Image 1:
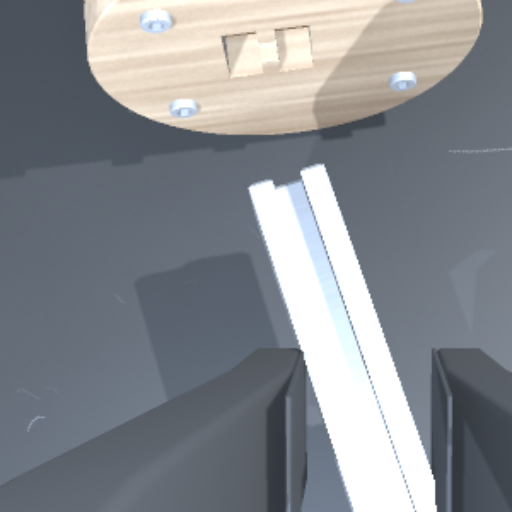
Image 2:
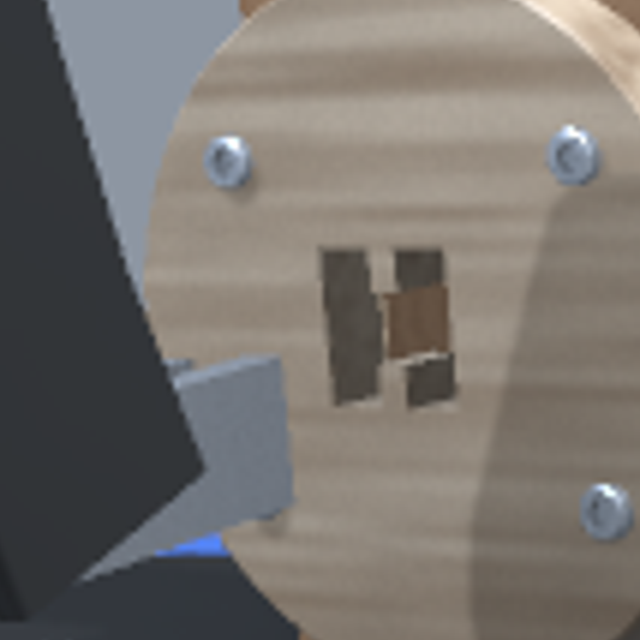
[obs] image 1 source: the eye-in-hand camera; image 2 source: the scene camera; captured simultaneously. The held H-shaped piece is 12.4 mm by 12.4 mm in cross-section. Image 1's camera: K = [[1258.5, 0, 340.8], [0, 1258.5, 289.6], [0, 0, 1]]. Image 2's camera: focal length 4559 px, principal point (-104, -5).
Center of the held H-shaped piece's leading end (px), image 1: (287, 187)
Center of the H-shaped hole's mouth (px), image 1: (268, 52)
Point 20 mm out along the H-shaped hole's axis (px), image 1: (282, 164)
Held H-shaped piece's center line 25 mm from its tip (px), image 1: (335, 328)
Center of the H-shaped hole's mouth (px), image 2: (387, 329)
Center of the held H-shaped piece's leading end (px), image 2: (228, 429)
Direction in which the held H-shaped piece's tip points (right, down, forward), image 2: [0.57, -0.09, 0.82]
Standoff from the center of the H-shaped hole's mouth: 22 mm
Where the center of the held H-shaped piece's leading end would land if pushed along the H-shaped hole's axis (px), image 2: (395, 388)
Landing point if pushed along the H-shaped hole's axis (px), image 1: (272, 66)

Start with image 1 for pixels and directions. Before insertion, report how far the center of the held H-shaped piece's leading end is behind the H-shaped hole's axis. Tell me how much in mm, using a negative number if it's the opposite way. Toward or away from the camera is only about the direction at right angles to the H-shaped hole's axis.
5

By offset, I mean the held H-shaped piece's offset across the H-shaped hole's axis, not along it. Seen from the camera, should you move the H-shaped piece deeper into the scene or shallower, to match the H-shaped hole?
Shallower

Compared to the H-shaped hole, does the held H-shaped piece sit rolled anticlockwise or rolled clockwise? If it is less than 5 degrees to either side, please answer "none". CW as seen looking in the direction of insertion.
none

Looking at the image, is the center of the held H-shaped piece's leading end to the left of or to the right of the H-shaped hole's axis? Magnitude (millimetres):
0 mm

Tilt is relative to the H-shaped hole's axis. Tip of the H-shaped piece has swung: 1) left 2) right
1

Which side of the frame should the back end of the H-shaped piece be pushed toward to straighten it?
Left

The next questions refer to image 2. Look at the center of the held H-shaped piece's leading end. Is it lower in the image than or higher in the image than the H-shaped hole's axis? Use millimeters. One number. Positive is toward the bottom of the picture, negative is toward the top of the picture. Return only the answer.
5
